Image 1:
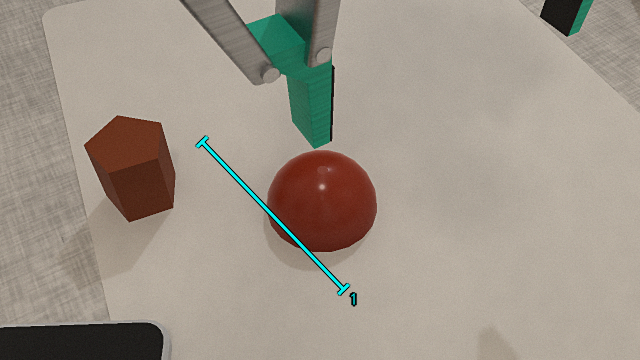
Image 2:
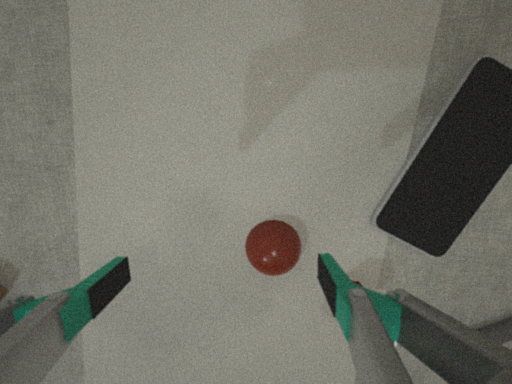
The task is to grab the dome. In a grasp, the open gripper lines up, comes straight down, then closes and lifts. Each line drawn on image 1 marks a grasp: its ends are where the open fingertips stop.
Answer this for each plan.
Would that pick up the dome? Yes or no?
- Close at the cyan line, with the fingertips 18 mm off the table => No
